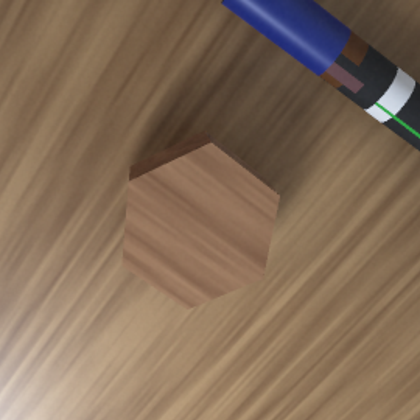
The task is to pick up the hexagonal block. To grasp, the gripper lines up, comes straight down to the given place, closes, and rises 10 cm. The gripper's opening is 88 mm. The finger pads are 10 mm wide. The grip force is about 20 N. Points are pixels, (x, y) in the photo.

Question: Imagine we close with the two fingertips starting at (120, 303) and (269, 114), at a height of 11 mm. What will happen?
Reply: It's held firmly, and lifts cleanly.
